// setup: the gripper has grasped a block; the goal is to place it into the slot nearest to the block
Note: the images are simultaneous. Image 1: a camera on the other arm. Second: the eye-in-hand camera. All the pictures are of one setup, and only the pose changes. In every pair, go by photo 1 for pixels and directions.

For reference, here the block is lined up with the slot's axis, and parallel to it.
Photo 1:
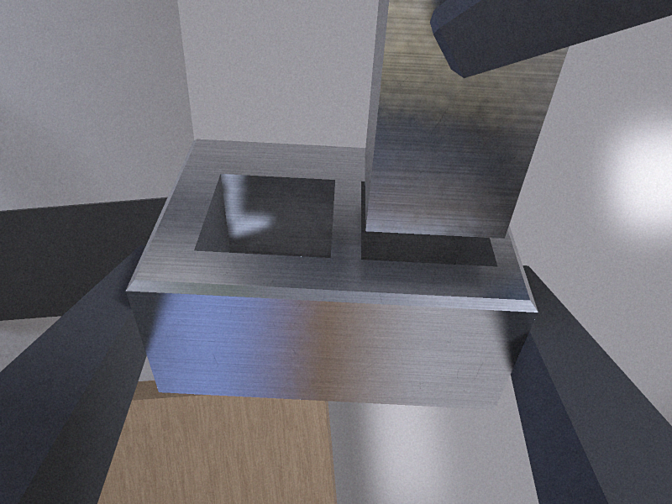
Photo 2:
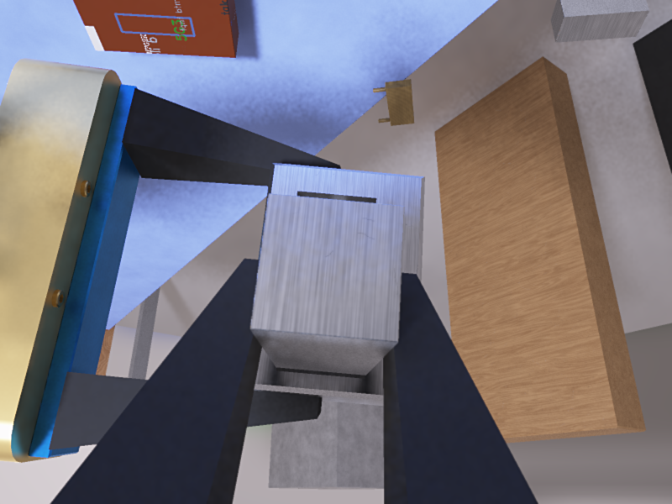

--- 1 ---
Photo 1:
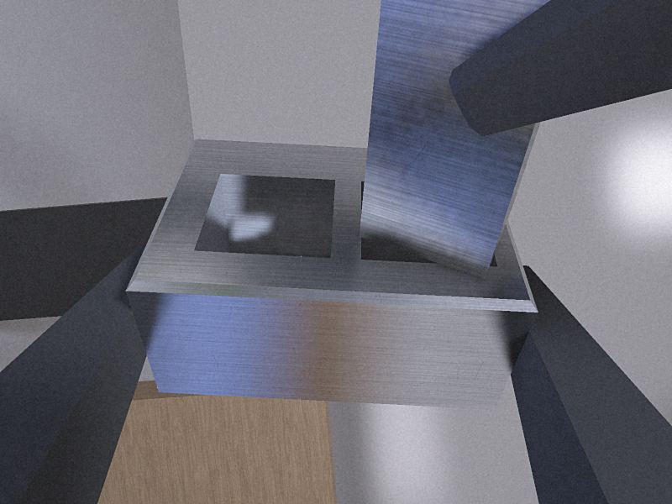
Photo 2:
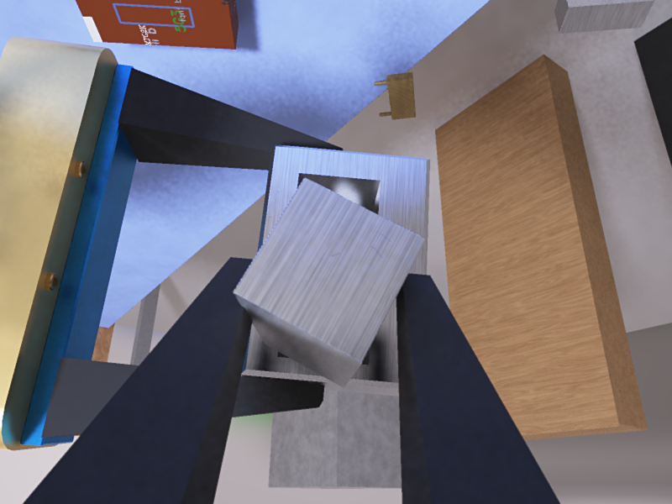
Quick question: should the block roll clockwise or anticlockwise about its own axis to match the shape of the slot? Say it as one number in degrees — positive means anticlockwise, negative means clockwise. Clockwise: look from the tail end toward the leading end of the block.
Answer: 24
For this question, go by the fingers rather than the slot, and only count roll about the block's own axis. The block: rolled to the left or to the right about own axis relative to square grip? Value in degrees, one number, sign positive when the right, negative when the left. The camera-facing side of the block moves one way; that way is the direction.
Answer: -24
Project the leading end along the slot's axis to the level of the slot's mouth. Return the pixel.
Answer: (439, 221)

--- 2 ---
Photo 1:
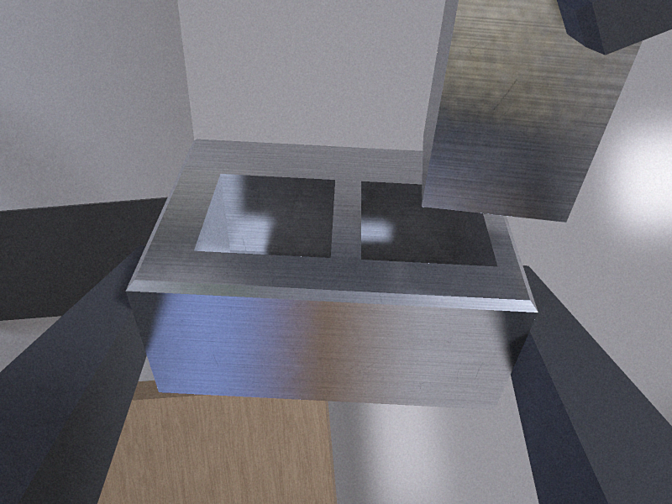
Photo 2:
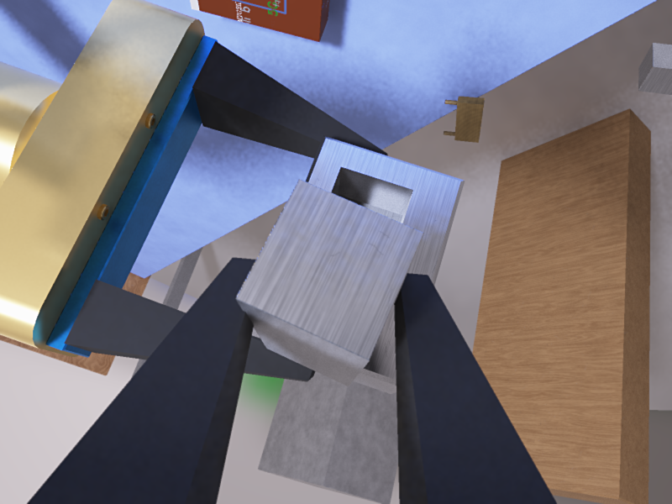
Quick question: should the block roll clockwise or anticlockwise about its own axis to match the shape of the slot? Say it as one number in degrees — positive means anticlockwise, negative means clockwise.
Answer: 6
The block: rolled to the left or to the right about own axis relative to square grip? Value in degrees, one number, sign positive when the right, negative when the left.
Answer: -20
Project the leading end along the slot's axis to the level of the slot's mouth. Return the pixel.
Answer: (474, 220)

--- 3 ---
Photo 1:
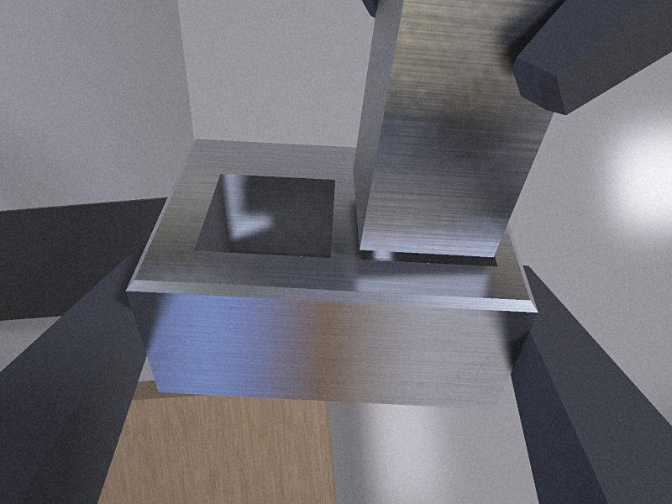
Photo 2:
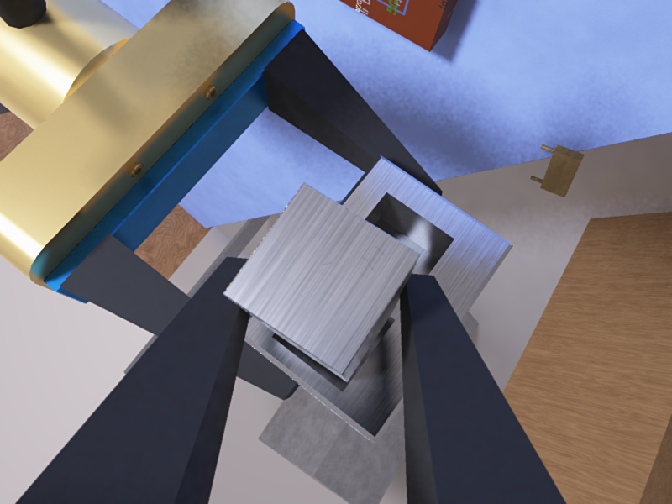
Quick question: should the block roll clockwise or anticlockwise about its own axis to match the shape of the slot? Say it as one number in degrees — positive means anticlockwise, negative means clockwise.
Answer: -3
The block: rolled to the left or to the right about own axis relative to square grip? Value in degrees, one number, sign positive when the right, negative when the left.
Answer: -29
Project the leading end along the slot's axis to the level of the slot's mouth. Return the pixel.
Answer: (415, 222)

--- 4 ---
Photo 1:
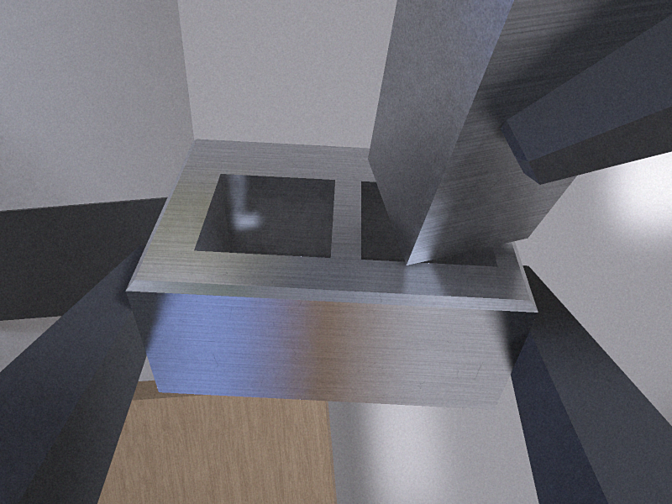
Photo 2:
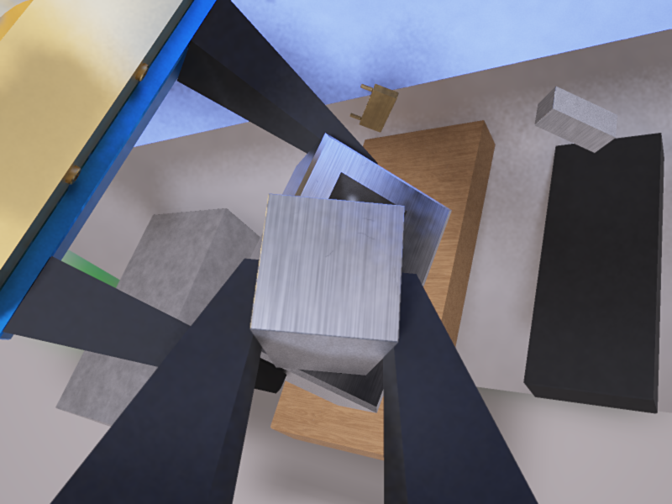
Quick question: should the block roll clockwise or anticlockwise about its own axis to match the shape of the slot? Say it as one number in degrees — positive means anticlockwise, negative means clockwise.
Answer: -18
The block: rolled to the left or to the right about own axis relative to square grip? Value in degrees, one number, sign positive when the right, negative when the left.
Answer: 0
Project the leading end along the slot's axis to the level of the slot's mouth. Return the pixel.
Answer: (440, 218)

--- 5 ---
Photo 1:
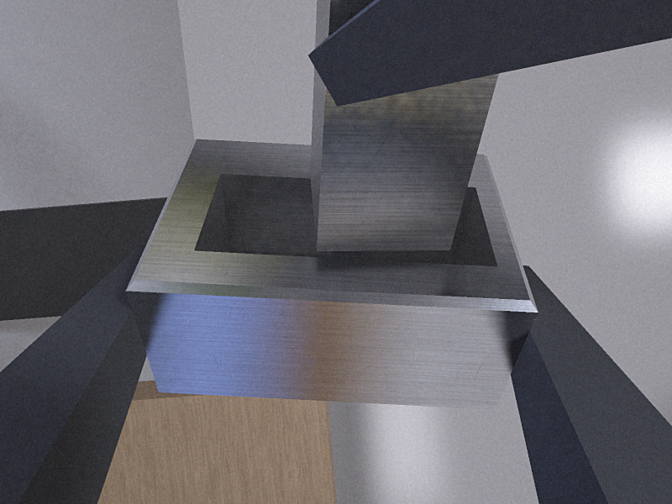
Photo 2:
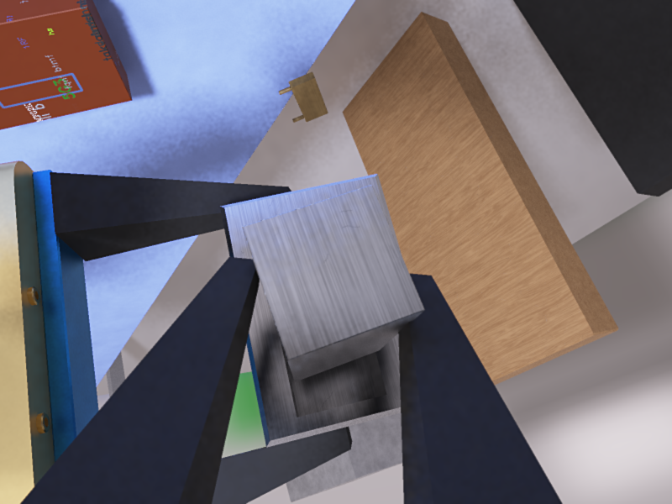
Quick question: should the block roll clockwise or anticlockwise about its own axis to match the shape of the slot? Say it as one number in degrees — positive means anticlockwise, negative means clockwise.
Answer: -7
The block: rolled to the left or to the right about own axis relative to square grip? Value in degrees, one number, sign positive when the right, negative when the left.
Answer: 25
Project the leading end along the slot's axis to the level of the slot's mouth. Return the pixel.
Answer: (373, 218)
